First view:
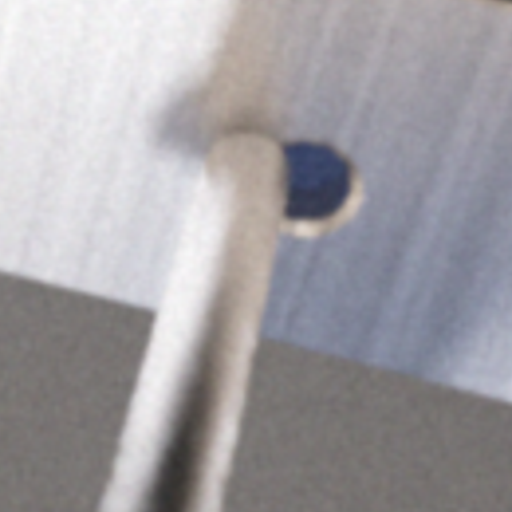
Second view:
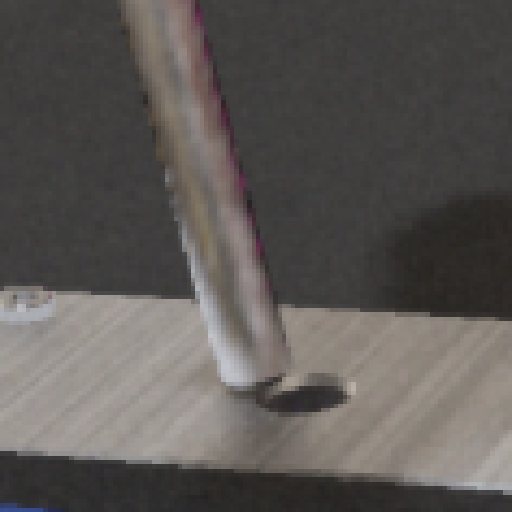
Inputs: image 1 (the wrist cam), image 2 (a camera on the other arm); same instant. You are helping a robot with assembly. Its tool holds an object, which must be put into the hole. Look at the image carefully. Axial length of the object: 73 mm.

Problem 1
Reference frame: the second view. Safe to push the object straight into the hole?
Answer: Not yet. Swing the object's tail end 5.1° to the right and 5.2° nearer to the camera, pivoting on its tip. Shift the object 3.5 mm to the right and 2.9 mm nearer to the camera. Then guide it straight in.
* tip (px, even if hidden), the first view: [248, 165]
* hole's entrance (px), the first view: [305, 188]
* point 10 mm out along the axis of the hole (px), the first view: [307, 271]
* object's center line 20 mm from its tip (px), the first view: [208, 324]
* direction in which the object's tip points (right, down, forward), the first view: [0.19, -0.33, 0.92]
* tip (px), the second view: [260, 381]
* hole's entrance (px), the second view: [305, 393]
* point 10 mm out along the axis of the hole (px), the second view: [286, 276]
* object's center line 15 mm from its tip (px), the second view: [211, 200]
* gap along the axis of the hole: 0.4 mm
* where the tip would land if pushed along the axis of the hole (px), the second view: [260, 386]
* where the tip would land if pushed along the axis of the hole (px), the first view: [248, 162]

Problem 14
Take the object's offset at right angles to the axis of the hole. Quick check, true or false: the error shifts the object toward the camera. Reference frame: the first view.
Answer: True

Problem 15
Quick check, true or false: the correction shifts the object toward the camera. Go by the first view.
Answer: False
